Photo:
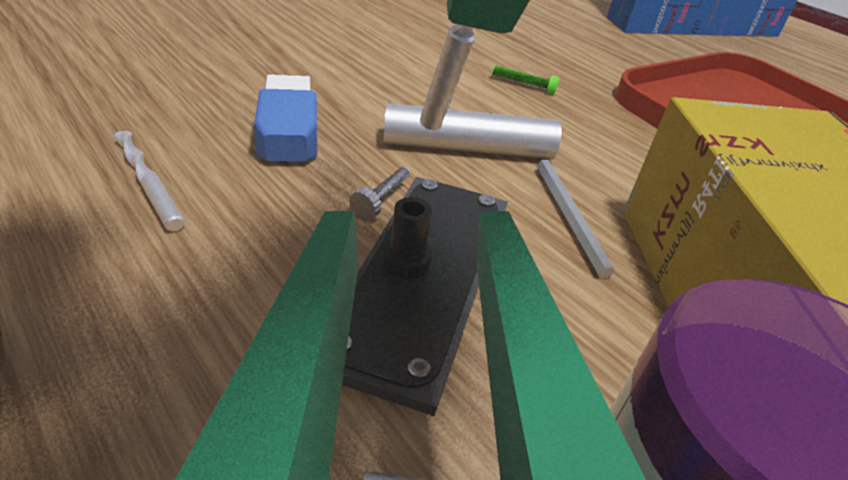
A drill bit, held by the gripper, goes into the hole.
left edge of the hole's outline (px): [401, 206]
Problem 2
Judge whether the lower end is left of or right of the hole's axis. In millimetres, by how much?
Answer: 1.7 mm right
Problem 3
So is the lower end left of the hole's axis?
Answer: no
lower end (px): [430, 123]
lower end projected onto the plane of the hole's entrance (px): [419, 207]
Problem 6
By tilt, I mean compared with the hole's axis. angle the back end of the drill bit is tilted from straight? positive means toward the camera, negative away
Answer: +13°
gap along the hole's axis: 28.4 mm
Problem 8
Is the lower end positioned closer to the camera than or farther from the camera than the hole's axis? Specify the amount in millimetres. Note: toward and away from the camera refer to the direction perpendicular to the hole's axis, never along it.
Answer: 1.1 mm farther
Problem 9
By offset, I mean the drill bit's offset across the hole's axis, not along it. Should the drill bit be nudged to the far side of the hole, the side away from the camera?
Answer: No
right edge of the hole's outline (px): [424, 210]
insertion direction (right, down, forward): [-0.11, 0.76, 0.64]
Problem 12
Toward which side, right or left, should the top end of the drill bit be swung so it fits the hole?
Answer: left
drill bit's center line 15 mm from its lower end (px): [445, 79]
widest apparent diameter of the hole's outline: 24 px
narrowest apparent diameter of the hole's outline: 14 px
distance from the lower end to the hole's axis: 2.0 mm
